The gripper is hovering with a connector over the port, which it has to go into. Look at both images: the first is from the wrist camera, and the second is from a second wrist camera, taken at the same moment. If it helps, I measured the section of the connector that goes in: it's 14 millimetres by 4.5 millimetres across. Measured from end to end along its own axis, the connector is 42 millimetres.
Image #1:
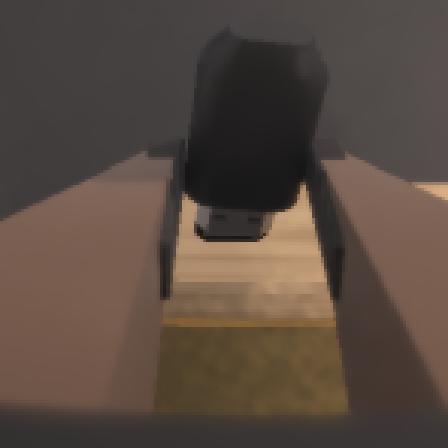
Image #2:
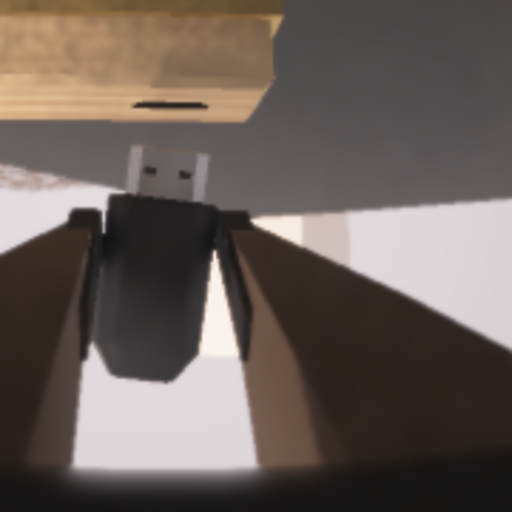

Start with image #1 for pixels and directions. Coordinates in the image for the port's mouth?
x=231, y=231
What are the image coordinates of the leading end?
x=233, y=225
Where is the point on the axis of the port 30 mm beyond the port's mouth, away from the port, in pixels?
x=234, y=132
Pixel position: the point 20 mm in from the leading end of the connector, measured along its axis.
x=249, y=143
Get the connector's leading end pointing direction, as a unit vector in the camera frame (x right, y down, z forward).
[-0.12, 0.79, 0.60]
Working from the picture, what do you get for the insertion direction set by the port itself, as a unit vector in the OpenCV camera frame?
[-0.01, 0.69, 0.73]
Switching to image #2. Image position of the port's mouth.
x=170, y=105
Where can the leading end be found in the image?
x=170, y=149
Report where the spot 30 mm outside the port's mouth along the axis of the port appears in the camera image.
x=169, y=264
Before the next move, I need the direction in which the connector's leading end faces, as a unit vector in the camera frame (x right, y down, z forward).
[0.12, -0.99, 0.01]
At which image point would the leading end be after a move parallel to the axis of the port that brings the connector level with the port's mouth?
x=170, y=98
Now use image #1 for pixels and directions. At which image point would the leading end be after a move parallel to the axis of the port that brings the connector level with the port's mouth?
x=232, y=252
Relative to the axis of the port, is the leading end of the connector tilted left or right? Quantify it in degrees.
6 deg left
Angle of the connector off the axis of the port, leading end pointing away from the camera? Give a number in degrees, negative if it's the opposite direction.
-10
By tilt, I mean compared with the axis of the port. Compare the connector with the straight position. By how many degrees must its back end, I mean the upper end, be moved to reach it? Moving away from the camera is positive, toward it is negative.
-10°
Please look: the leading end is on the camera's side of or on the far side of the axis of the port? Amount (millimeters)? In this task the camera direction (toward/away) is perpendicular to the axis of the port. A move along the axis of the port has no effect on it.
4.8 mm to the camera's side
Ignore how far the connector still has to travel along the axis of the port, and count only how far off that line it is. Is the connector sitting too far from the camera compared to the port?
No
